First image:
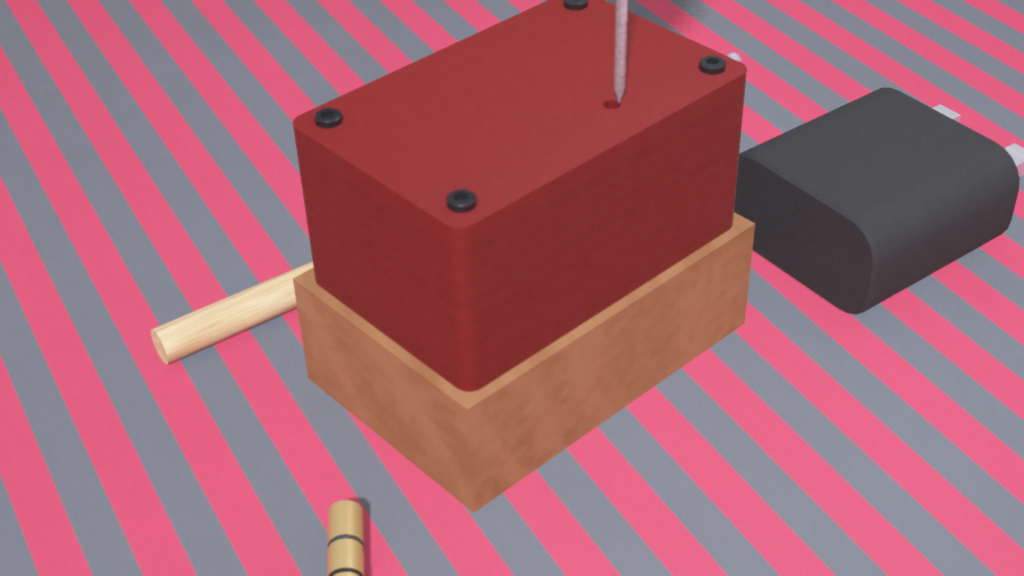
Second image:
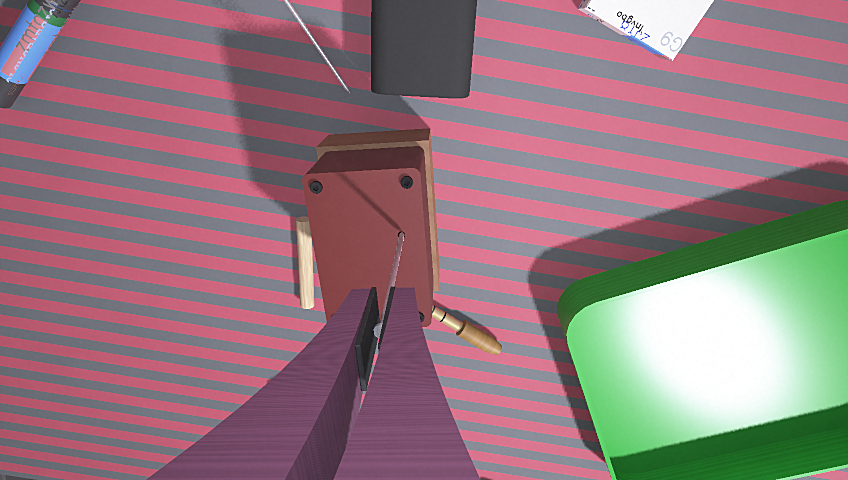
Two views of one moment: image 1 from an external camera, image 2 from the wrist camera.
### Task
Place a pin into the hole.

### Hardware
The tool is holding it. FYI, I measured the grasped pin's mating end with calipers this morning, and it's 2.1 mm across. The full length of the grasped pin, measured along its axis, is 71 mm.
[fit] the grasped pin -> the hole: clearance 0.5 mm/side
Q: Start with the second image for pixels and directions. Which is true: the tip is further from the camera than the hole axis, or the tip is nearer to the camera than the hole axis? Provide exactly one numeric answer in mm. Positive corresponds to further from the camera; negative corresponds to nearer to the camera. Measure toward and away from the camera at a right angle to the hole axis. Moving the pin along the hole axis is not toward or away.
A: -1.4

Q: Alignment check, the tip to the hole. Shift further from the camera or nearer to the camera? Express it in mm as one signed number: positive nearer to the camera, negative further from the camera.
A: -1.4

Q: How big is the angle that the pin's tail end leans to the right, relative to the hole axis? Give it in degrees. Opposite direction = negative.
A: 0.0

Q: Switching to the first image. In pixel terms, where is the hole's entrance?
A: (611, 104)

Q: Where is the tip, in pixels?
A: (619, 102)

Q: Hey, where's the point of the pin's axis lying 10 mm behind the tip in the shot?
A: (620, 53)

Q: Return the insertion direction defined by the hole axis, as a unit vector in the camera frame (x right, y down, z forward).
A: [0.02, 0.78, 0.63]

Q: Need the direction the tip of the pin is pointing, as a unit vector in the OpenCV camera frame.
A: [0.02, 0.78, 0.63]

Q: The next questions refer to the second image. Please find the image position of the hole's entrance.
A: (401, 234)

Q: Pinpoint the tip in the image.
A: (402, 232)

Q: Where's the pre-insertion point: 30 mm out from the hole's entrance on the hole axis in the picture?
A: (394, 268)

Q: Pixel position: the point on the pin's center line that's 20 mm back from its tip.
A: (397, 253)

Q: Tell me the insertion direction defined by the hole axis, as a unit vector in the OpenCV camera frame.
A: [0.04, -0.41, 0.91]

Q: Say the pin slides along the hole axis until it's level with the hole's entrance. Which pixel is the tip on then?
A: (402, 232)

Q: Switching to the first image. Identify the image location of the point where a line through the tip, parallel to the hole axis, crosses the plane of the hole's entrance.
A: (619, 103)

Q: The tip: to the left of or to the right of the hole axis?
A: Right

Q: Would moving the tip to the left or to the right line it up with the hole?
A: Left

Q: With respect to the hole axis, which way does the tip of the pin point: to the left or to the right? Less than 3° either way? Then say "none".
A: none
